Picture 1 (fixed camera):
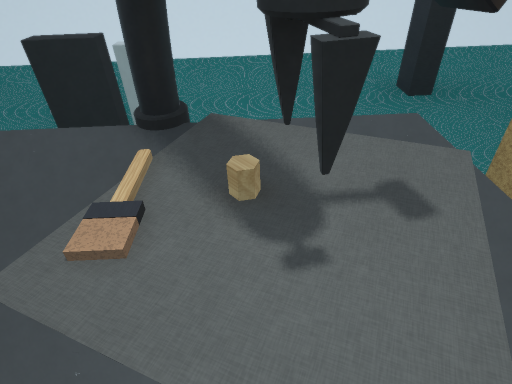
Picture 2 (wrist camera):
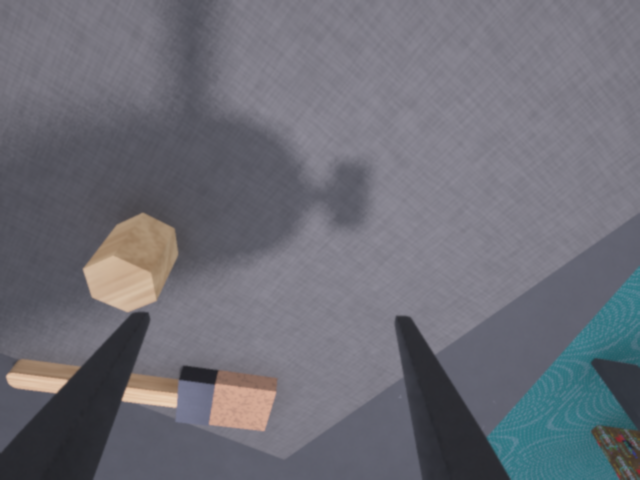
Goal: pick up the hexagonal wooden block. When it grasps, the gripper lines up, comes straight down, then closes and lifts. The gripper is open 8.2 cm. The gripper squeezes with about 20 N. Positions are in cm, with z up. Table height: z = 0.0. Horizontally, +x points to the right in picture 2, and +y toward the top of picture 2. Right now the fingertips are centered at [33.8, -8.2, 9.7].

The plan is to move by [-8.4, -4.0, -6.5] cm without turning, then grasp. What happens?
It's held firmly, and lifts cleanly.

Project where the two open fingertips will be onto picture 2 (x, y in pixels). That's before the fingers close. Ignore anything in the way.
[48, 283] and [207, 285]
